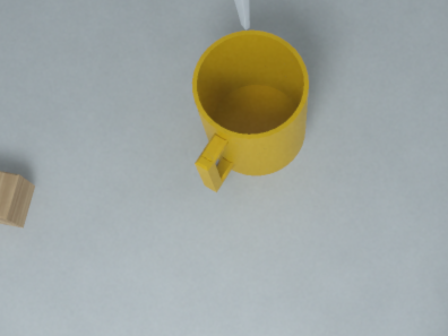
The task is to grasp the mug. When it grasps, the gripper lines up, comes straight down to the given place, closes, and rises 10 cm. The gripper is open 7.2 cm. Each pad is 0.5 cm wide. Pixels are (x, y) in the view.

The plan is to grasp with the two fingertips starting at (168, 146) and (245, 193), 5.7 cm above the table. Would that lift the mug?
Yes
